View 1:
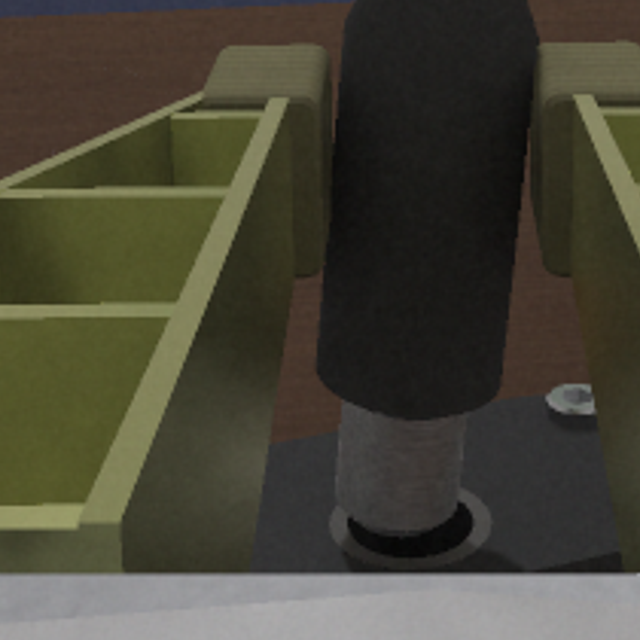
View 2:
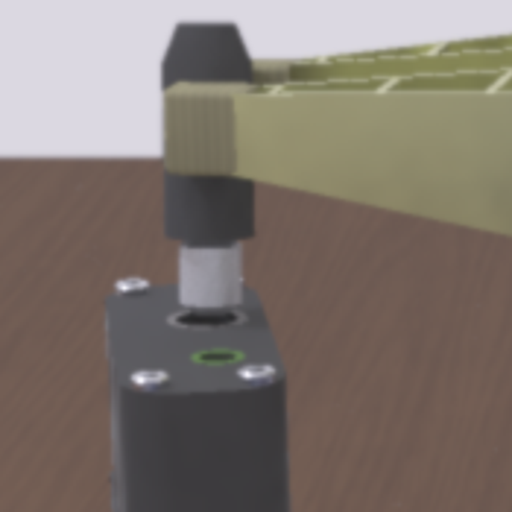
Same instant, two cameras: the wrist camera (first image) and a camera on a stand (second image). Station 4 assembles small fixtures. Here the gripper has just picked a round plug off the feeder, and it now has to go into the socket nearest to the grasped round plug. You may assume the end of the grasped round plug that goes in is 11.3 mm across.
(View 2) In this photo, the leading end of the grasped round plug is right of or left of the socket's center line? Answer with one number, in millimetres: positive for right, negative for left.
0.9
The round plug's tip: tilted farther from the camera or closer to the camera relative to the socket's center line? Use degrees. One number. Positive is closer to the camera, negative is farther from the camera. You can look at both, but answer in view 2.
5.7
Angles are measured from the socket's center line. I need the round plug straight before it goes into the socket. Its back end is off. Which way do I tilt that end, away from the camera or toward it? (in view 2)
Toward the camera.
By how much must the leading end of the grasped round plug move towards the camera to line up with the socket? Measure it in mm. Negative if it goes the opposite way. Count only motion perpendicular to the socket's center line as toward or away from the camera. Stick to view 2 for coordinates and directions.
-1.7
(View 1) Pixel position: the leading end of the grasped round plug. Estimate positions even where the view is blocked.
(394, 512)
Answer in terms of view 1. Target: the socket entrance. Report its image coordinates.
(410, 522)
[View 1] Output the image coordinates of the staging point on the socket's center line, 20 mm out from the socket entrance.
(407, 321)
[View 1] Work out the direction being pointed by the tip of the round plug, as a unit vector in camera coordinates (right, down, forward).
[-0.09, 0.97, 0.22]
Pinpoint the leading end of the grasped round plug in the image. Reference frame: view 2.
(211, 311)
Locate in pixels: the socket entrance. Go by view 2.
(207, 318)
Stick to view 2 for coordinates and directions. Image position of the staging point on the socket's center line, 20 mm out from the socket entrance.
(202, 213)
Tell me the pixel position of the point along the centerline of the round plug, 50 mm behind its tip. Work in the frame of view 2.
(206, 38)
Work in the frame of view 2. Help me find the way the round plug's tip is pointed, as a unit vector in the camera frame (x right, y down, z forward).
[-0.01, 0.98, 0.22]
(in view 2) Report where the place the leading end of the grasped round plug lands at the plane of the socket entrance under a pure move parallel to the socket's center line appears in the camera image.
(211, 321)
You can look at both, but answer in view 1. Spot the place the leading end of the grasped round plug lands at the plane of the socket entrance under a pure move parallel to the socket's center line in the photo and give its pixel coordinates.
(395, 530)
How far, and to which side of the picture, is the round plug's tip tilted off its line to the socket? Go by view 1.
5.9° to the left
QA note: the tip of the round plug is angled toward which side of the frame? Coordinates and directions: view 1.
Left
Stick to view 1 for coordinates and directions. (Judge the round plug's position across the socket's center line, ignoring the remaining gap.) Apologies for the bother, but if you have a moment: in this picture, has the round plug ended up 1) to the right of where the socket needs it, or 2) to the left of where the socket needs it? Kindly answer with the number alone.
2
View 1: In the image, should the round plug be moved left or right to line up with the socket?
Right
